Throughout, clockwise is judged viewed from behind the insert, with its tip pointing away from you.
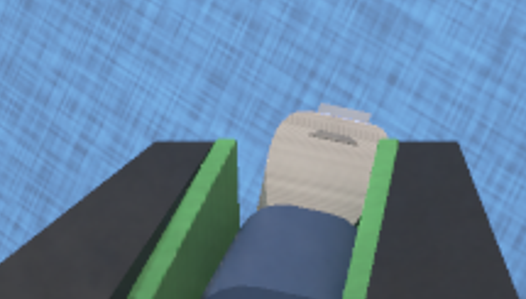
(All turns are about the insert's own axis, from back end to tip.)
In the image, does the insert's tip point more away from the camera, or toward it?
away

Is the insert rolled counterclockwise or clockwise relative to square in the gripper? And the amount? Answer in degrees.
13° clockwise
